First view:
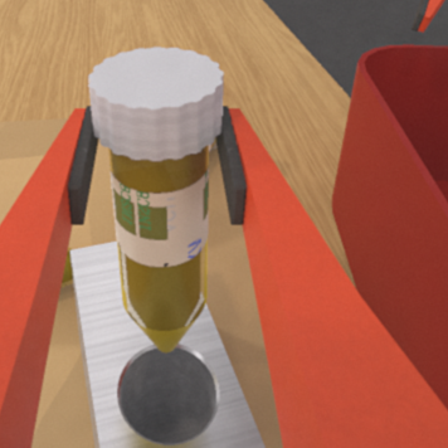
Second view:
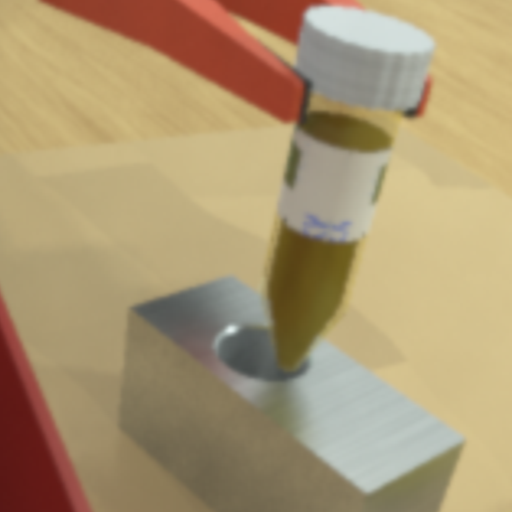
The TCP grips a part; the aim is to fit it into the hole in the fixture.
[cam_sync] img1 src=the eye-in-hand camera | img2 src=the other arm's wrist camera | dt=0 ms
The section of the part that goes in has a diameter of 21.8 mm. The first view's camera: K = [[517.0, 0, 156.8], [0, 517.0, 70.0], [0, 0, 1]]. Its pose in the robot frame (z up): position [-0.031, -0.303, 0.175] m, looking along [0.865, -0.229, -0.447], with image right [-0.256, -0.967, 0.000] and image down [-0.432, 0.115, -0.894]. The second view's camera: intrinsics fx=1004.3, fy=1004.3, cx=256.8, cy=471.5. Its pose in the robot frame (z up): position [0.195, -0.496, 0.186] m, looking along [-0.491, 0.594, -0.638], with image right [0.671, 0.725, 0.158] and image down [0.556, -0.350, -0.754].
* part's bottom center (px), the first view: [166, 343]
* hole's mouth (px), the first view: [168, 389]
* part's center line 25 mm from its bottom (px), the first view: [163, 278]
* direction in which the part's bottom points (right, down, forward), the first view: [0.03, 0.89, 0.45]
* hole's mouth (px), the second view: [263, 352]
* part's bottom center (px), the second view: [286, 365]
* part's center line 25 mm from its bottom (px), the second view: [308, 278]
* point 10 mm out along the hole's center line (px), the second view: [270, 319]
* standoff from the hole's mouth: 3.0 mm
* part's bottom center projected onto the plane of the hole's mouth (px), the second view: [284, 374]
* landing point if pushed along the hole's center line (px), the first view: [166, 350]

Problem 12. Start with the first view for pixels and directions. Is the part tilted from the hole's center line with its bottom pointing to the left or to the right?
right

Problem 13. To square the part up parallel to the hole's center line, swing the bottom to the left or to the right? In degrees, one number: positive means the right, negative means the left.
-2

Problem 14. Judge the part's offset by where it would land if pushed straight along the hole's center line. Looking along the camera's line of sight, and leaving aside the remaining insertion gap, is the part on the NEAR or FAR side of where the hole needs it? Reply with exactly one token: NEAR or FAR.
FAR

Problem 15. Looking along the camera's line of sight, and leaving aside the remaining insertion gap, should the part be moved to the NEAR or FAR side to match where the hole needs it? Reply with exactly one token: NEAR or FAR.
NEAR

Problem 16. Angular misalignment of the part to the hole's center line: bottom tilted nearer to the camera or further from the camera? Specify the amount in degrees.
0°

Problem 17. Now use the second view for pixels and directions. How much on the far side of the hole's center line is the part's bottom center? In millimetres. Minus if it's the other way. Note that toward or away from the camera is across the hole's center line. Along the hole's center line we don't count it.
-8.6

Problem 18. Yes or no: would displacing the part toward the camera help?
No
